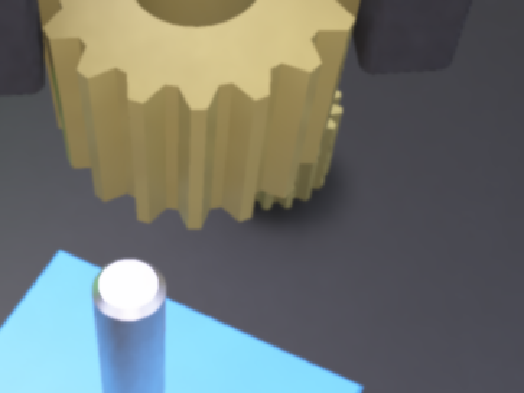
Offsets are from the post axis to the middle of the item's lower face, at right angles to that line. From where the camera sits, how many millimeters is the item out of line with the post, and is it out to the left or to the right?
8.3 mm, to the right

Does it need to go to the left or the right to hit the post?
left

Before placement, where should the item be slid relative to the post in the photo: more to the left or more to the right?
It should be slid more to the left.

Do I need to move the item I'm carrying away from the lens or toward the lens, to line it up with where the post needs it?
I need to move it away from the lens.

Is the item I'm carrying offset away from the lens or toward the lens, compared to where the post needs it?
It's offset toward the lens.

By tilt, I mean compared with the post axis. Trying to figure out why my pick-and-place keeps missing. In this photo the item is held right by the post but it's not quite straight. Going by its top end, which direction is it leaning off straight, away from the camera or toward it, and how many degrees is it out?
Toward the camera, 10°

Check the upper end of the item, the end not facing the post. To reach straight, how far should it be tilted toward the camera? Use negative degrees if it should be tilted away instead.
-10°
